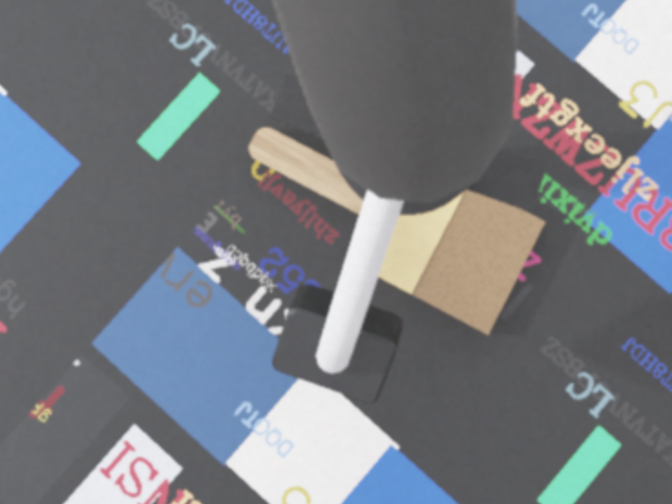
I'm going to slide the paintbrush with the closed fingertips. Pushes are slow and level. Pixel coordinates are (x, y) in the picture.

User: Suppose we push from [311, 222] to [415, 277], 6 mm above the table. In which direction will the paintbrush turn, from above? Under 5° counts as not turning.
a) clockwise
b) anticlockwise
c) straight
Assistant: b

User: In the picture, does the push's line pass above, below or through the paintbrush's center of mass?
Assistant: Below it

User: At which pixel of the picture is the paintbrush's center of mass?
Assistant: [414, 224]

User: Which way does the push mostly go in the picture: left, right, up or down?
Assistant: right
